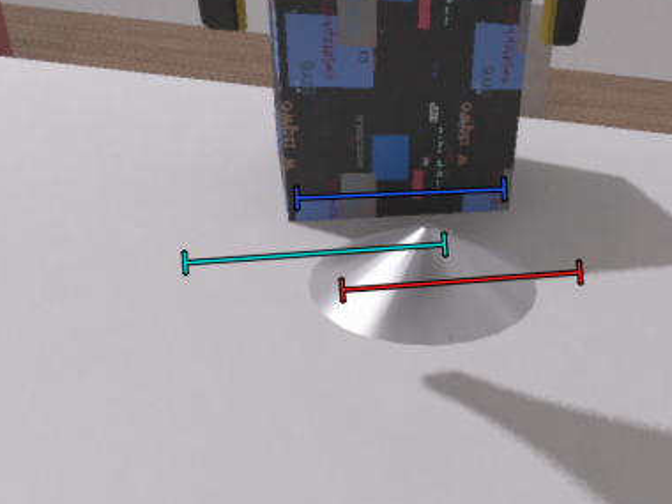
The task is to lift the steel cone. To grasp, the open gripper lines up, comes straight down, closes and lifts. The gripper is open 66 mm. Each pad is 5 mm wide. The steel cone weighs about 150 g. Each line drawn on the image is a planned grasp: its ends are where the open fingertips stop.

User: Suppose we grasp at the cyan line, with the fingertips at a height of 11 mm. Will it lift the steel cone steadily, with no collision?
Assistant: No.
